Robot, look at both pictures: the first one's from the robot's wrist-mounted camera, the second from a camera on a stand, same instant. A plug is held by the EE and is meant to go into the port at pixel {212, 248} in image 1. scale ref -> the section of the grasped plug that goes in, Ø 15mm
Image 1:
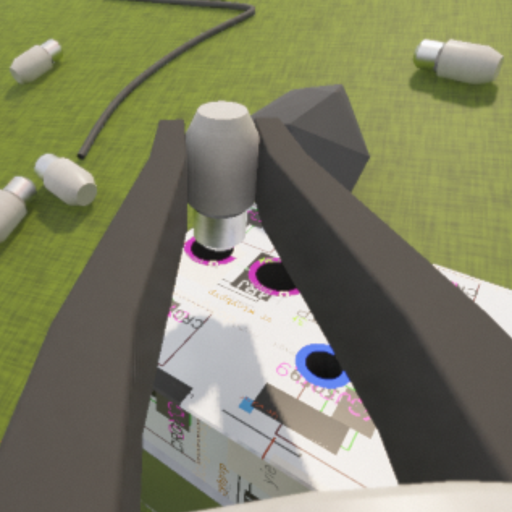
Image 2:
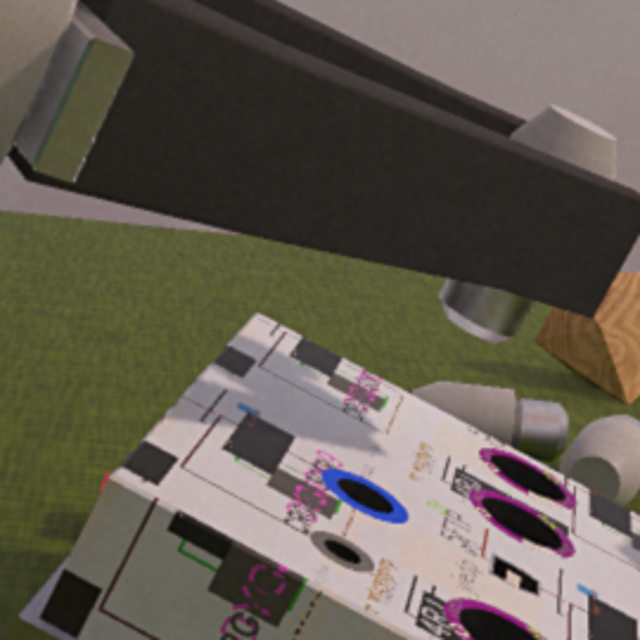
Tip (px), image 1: (219, 239)
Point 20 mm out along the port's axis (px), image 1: (213, 199)
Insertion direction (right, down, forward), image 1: [0.02, 0.89, 0.46]
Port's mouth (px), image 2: (528, 477)
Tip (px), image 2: (472, 326)
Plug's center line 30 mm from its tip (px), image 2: (556, 171)
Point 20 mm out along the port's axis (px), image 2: (581, 384)
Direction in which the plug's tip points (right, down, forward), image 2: [-0.45, 0.86, 0.25]
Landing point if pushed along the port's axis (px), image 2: (408, 443)
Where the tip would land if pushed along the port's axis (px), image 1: (217, 303)

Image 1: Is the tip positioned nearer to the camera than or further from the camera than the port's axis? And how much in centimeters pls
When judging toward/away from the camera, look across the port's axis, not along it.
Nearer, 2.81 cm

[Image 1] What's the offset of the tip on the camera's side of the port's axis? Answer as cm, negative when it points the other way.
2.81

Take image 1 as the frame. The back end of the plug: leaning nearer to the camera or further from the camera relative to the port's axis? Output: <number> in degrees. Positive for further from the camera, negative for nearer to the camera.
0.0
